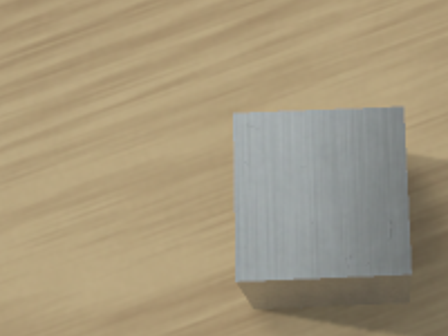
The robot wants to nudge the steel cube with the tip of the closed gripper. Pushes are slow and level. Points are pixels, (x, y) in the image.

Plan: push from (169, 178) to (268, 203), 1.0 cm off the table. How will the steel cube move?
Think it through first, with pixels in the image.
In the image, it goes mostly right.
The center of mass is at (325, 212). Projected to the push's height, it's at (327, 219).
The push's line passes through the center of mass.
Pushing right, through the center of mass, slides it with almost no turn.
Answer: It slides along with almost no turn.
